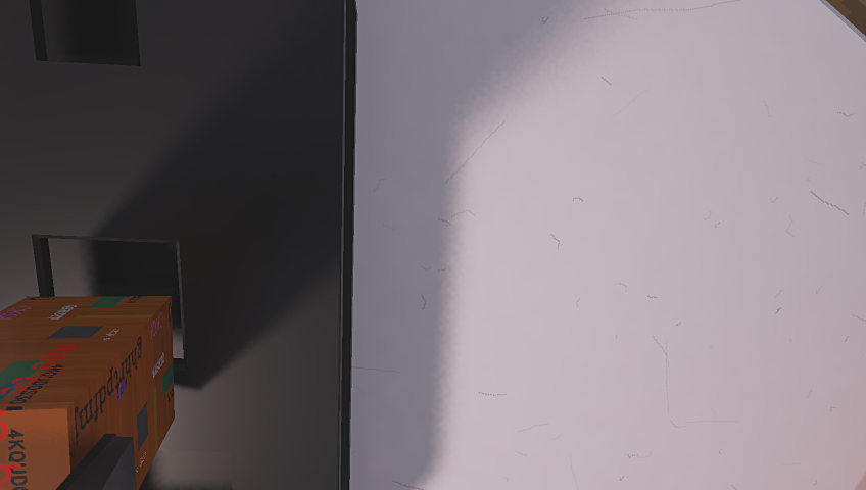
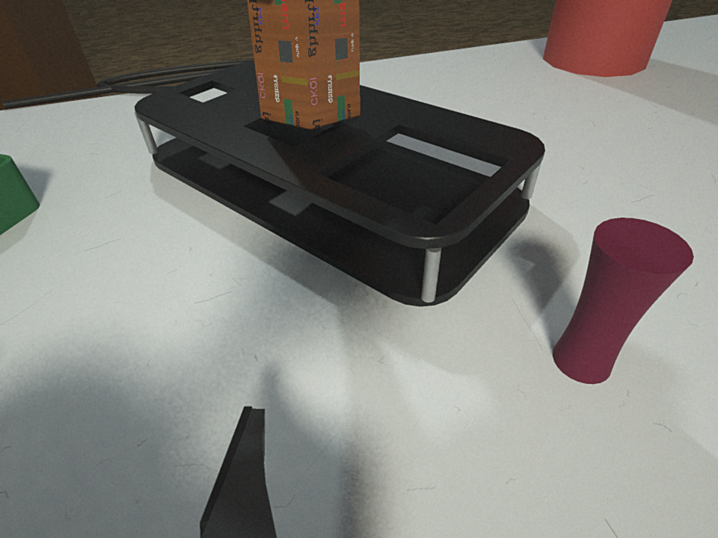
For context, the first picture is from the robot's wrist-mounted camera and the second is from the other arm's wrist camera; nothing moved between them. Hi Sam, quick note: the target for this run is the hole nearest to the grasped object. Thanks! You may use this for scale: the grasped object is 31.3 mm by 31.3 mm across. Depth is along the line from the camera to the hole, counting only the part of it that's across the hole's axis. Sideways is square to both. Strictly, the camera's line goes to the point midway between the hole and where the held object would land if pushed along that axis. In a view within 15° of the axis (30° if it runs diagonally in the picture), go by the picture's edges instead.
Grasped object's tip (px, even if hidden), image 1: (104,358)
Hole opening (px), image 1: (111,304)
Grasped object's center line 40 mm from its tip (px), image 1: (29,436)
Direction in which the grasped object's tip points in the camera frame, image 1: [-0.19, -0.17, 0.97]
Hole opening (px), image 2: (294,122)
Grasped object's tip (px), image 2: (311,117)
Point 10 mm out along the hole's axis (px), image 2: (291,101)
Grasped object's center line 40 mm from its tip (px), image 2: (304,16)
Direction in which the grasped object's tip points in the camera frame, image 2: [0.01, 0.86, 0.51]
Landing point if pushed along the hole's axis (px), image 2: (312,129)
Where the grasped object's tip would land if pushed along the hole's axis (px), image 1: (115,348)

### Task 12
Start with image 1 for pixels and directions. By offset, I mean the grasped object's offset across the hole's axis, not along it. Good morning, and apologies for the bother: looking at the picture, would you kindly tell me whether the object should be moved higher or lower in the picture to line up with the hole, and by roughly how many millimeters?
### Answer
Higher, by 8.7 mm

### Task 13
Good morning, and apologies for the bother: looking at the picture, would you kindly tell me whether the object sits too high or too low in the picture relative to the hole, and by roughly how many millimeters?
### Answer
Too low, by 8.7 mm

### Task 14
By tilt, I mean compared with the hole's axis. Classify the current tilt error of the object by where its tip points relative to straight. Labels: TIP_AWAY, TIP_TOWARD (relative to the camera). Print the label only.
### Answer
TIP_AWAY

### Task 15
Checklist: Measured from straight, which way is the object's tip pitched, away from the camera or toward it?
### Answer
The tip is pitched 11.0° away from the camera.

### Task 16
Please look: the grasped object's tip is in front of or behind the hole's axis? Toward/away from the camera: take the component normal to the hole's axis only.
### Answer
Behind

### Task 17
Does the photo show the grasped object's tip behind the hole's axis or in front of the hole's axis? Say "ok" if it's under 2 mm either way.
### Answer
Behind

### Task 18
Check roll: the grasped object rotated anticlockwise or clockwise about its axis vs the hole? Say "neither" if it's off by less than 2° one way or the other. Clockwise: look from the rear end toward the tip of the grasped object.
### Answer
neither

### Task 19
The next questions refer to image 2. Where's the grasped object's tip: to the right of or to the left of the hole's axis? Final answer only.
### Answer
Right

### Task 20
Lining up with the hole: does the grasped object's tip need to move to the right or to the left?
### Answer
Left

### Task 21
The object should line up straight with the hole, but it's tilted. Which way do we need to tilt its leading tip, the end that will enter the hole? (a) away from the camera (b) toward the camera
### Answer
a

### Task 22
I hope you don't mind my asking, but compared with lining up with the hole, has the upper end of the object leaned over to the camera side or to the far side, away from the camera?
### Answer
Far side
